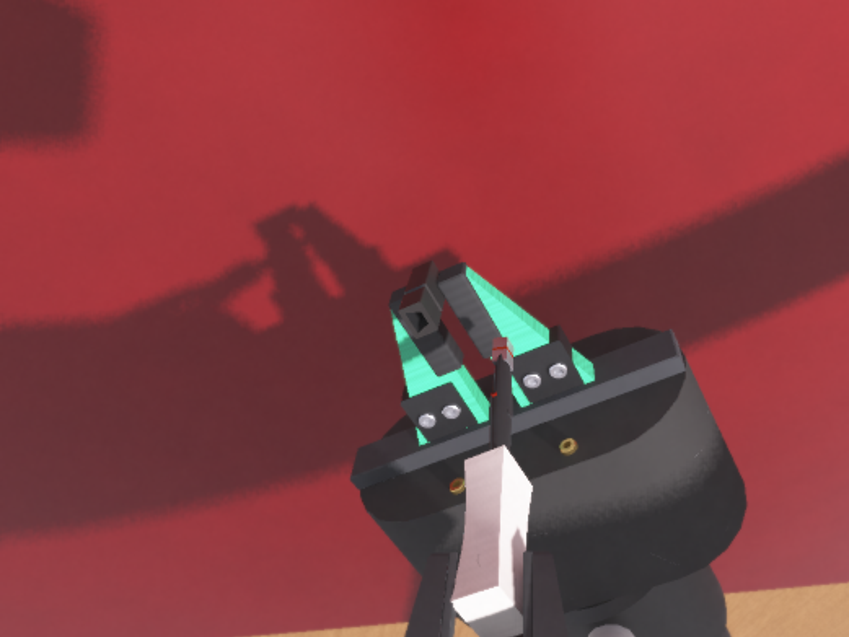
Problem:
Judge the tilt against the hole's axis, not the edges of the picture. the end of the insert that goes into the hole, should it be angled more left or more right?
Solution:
right
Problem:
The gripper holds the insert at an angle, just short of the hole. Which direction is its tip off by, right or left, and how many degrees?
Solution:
Left, 2 degrees
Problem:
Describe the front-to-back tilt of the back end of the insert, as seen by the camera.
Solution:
Leaning away from the camera
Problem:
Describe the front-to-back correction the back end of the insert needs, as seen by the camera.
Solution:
Leaning toward the camera
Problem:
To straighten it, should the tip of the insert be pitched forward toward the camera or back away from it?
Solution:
The tip should be pitched back away from the camera.
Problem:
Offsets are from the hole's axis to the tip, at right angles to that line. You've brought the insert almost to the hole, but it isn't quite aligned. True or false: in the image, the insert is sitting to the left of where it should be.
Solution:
False
